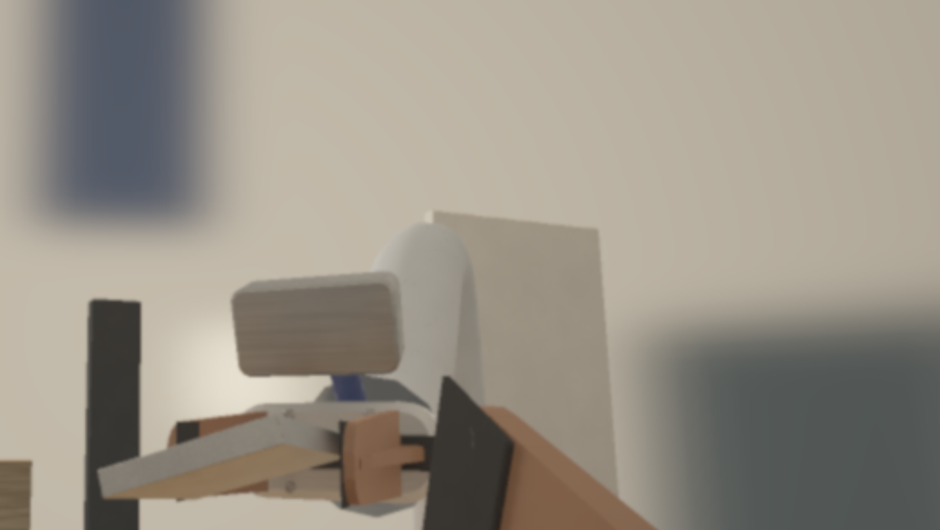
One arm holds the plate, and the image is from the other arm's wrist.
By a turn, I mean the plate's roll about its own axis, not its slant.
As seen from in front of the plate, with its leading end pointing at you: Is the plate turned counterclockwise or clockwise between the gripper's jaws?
Counterclockwise
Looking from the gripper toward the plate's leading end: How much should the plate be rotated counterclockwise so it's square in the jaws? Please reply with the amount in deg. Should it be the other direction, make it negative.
+16.3
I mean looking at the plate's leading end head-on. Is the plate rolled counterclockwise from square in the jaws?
Yes
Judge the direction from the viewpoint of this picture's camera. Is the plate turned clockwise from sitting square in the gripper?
No
